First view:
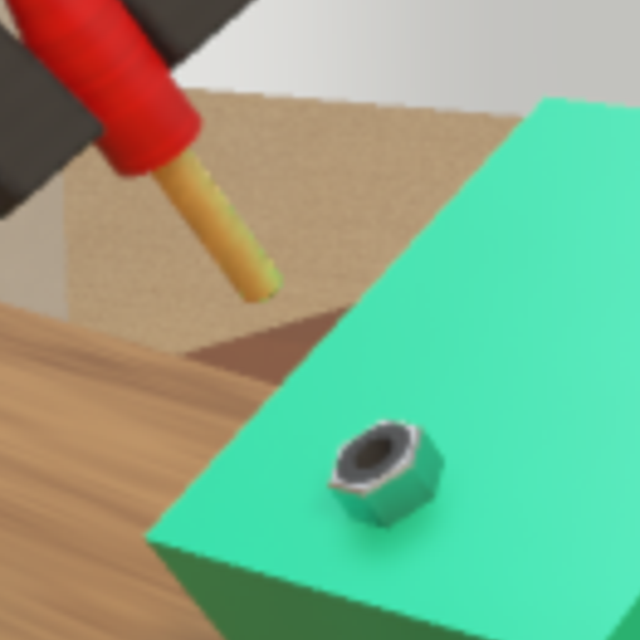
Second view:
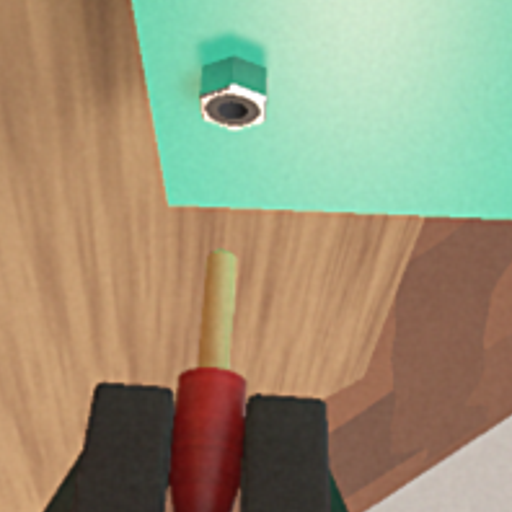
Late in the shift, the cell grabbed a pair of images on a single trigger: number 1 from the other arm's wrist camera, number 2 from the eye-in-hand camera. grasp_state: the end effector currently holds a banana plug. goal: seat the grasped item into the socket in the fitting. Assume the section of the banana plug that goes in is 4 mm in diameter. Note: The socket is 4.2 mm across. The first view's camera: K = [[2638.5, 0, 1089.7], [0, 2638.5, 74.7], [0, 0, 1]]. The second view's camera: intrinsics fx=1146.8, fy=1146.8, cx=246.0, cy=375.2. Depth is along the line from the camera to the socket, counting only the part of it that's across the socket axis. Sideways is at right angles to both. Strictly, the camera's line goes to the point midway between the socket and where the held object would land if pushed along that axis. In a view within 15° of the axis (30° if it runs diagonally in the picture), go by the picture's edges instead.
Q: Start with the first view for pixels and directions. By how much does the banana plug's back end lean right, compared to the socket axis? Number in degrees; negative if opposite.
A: -1
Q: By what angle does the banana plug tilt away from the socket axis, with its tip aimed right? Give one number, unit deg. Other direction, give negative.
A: 1
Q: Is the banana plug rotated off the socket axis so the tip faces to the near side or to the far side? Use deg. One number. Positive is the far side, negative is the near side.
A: -3
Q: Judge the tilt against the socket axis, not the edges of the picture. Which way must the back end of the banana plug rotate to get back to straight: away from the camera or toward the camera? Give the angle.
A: Toward the camera, 3°
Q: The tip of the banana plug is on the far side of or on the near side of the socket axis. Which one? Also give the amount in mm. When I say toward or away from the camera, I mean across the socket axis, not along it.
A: 0.6 mm to the near side
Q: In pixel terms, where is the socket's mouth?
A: [373, 453]
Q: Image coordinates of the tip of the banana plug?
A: [265, 292]
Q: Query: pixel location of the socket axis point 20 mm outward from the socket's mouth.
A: [271, 306]
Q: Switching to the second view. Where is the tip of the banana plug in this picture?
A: [222, 255]
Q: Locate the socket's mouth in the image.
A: [232, 110]
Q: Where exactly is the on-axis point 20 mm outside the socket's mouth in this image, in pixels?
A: [222, 240]
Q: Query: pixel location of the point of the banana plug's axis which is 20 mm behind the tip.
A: [211, 396]
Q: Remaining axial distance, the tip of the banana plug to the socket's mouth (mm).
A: 21.8 mm
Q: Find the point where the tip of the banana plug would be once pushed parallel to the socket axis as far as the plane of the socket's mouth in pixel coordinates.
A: [233, 113]
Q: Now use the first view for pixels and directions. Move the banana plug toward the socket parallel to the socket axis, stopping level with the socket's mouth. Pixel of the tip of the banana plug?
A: [378, 454]
